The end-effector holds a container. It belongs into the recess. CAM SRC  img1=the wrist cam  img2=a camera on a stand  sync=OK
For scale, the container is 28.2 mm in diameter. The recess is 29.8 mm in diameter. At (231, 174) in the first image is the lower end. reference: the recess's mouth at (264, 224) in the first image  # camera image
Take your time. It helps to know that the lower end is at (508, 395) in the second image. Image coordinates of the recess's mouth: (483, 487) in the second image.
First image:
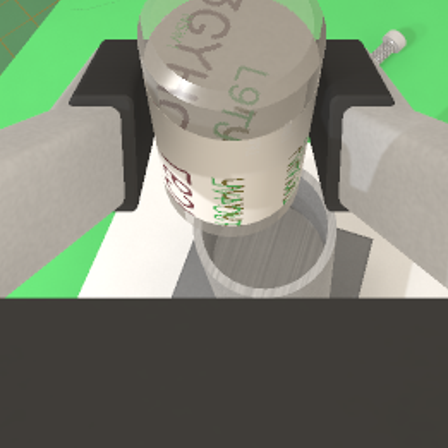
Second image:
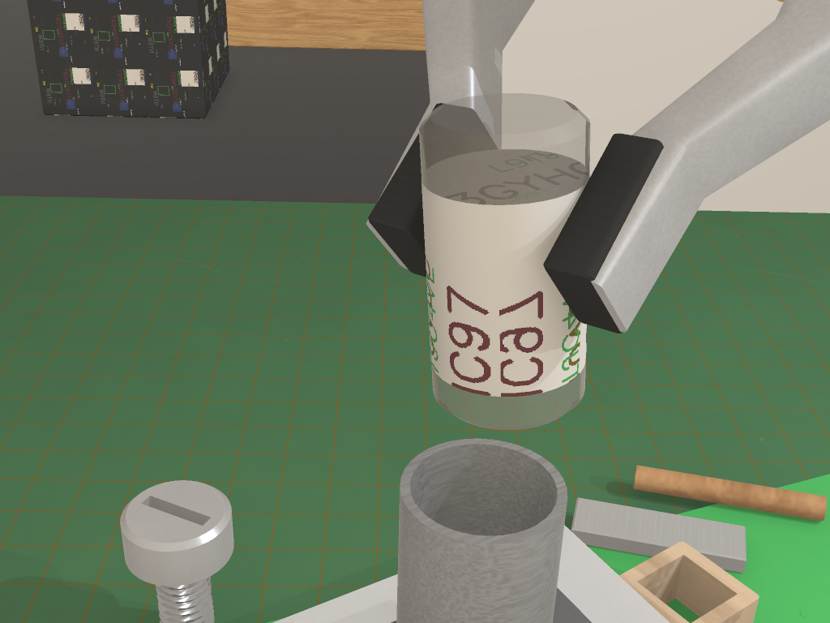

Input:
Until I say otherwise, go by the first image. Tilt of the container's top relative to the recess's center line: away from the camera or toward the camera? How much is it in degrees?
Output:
0°
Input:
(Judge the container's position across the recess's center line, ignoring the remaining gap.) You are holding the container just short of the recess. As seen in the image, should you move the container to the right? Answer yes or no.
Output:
Yes
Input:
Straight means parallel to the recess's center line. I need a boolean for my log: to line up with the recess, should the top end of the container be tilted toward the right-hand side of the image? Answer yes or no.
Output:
no
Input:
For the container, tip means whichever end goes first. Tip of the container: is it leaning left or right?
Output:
Left.
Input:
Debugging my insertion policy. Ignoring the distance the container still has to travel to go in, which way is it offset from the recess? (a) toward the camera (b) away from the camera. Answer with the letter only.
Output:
b
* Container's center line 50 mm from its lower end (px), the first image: (231, 35)
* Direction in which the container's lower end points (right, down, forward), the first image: [0.00, 0.57, 0.82]
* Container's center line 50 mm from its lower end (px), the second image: (504, 135)
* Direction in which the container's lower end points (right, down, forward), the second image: [0.05, 0.89, 0.45]
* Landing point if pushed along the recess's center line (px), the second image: (499, 503)
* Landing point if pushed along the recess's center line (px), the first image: (240, 216)
